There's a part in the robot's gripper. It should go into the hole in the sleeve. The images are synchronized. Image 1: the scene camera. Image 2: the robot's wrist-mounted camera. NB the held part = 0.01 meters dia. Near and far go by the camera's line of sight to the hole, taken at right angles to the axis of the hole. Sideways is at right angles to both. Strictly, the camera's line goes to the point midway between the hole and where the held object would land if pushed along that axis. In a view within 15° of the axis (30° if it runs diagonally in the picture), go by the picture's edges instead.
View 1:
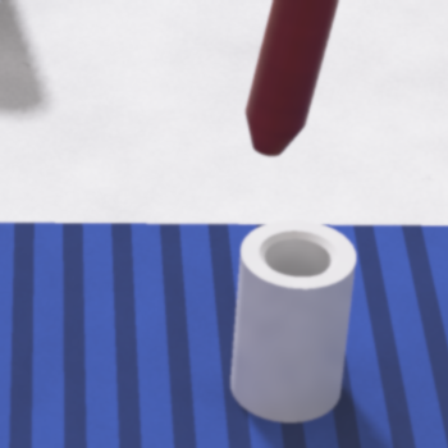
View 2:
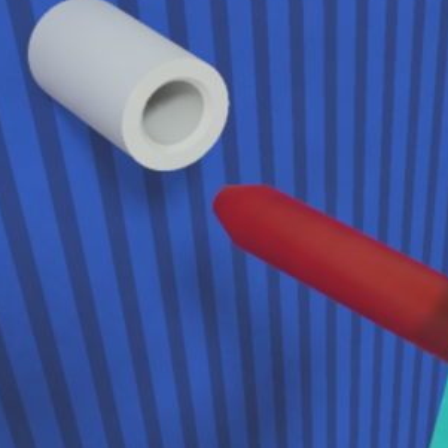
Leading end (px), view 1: (267, 147)
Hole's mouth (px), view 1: (298, 253)
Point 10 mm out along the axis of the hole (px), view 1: (303, 204)
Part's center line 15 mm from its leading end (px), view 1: (288, 68)
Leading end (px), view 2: (225, 201)
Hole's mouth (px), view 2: (177, 115)
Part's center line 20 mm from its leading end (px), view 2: (330, 256)
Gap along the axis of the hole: 22.4 mm
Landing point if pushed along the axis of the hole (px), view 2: (140, 138)
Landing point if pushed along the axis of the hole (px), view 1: (258, 259)
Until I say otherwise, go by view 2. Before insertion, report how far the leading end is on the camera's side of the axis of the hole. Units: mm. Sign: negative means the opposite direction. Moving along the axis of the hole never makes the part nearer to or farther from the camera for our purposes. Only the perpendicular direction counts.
3.1
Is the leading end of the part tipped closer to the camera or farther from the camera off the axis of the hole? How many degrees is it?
5° closer
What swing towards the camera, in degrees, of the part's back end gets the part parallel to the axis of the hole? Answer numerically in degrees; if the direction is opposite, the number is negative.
5
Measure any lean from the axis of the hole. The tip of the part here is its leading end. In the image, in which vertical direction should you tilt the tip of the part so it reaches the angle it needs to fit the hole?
Up
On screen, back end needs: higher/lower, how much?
Lower, 6°
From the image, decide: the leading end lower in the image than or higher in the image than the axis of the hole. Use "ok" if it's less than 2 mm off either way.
Lower
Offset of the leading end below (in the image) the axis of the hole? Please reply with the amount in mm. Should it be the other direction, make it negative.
6.4
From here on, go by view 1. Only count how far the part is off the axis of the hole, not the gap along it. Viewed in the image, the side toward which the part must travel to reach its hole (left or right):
Right
